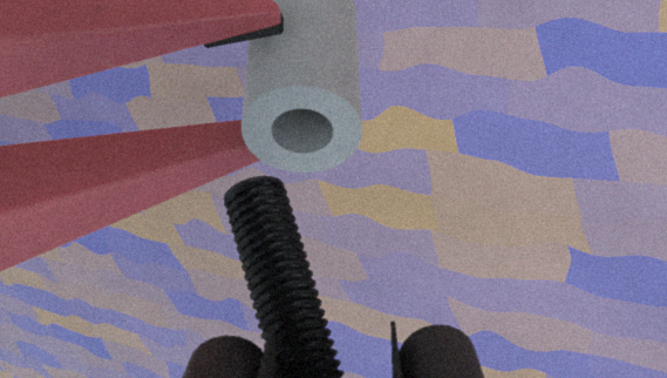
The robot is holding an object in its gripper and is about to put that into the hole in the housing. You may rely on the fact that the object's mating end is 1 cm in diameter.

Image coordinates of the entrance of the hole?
[302, 131]
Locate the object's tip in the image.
[253, 191]
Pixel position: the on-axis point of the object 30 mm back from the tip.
[306, 370]
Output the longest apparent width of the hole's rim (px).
62 px
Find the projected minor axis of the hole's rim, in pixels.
44 px
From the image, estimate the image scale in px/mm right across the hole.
5.5
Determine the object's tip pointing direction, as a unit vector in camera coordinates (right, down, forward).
[-0.34, -0.86, 0.38]
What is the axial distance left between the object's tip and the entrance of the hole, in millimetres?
23.2 mm
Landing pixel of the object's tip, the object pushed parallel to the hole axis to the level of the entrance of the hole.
[260, 93]
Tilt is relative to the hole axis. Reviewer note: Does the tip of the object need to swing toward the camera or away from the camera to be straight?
The tip needs to swing 13° away from the camera.
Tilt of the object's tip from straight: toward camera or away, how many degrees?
Toward, 13°
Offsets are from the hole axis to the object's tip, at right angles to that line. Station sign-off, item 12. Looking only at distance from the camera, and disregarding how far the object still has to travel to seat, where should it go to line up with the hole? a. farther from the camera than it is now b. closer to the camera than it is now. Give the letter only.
a
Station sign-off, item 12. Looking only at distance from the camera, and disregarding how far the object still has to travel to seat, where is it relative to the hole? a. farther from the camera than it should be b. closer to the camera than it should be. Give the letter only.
b
